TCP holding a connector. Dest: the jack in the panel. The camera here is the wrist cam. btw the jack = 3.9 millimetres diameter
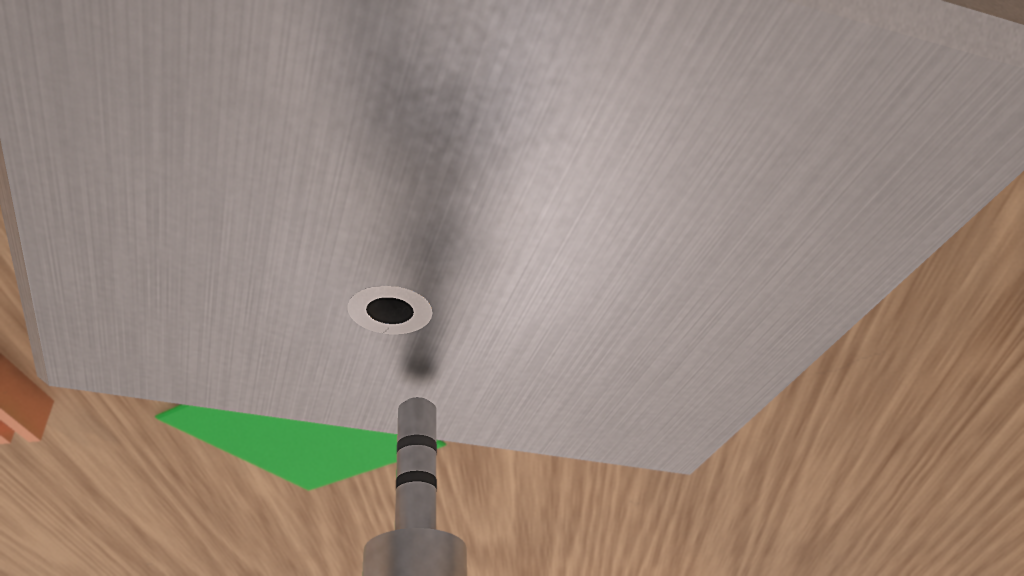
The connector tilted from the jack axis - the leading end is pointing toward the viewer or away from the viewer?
Away

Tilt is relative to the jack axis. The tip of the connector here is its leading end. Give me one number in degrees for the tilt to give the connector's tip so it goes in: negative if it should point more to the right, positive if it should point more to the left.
-2.7°

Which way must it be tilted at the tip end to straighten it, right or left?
right

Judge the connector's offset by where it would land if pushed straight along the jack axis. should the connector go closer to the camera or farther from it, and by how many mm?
closer to the camera, 12 mm

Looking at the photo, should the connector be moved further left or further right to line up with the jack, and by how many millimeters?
Further left, 3 mm

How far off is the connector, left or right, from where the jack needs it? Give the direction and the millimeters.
3 mm right

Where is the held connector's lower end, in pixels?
(417, 404)

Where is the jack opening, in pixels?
(390, 310)

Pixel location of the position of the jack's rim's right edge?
(413, 312)

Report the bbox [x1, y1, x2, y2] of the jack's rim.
[366, 296, 413, 323]

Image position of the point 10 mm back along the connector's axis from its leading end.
(416, 505)

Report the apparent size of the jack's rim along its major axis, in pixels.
48 px

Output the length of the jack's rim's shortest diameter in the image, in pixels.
27 px

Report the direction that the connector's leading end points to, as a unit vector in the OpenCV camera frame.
[-0.05, -0.77, 0.63]

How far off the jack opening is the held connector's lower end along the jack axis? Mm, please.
2 mm

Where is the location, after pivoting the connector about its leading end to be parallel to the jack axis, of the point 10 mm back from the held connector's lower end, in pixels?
(410, 508)

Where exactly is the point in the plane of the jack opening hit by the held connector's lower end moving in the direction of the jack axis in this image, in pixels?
(418, 387)
